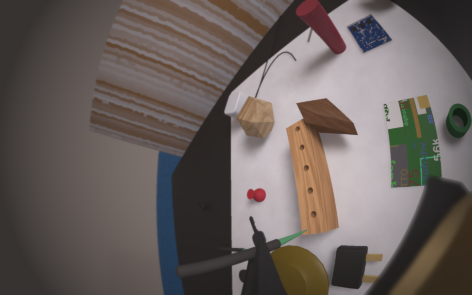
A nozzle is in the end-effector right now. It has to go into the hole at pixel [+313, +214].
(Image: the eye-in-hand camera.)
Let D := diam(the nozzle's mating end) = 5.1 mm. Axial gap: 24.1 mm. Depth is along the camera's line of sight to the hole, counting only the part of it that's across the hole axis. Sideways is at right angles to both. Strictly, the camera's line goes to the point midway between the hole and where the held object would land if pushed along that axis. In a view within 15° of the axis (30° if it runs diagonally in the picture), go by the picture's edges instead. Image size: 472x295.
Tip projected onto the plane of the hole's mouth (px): [319, 227]
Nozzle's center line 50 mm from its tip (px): [257, 251]
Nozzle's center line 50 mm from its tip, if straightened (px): [262, 237]
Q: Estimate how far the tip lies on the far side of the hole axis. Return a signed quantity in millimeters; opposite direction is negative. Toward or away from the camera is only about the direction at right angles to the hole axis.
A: -5.3
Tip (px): [306, 230]
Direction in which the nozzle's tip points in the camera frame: [0.83, 0.06, 0.55]
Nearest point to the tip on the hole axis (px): [299, 215]
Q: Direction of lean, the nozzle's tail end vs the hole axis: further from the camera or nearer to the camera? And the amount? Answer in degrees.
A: Further, 6 degrees
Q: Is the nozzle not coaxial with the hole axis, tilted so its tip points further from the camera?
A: No
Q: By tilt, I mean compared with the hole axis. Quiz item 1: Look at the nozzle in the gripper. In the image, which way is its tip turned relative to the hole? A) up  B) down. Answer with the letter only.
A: A
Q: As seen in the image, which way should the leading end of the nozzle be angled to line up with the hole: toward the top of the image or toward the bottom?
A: bottom
